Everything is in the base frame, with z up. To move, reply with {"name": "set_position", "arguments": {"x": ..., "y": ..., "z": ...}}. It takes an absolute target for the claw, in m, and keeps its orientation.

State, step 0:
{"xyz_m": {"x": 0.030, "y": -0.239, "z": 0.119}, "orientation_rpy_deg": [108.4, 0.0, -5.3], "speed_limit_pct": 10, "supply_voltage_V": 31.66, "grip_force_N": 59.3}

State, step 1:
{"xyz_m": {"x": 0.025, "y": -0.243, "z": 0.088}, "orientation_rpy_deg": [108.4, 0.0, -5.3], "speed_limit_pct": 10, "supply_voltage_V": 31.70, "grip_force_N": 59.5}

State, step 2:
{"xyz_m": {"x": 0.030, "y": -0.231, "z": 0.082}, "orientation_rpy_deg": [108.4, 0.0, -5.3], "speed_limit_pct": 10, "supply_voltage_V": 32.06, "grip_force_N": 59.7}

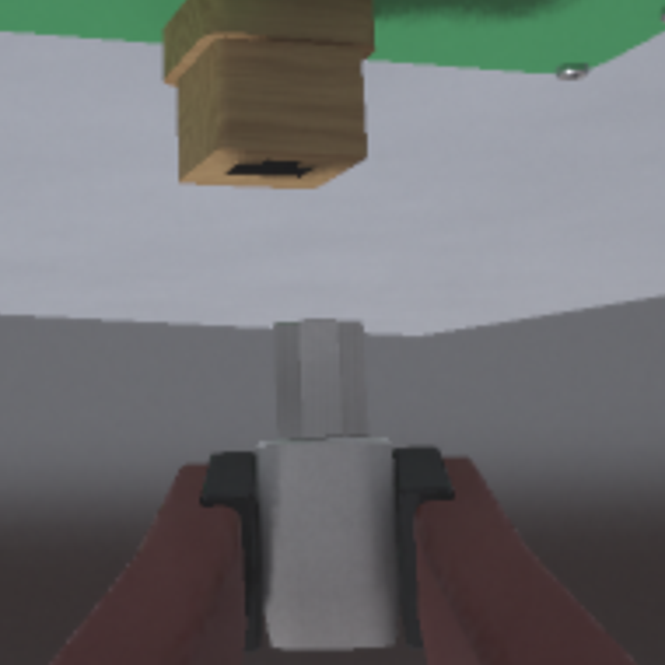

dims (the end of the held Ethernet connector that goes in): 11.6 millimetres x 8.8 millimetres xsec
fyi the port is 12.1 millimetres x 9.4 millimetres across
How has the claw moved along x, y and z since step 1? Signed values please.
{"x": 0.005, "y": 0.012, "z": -0.006}
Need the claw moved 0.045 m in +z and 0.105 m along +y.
{"name": "set_position", "arguments": {"x": 0.030, "y": -0.126, "z": 0.127}}
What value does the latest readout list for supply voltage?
32.06 V
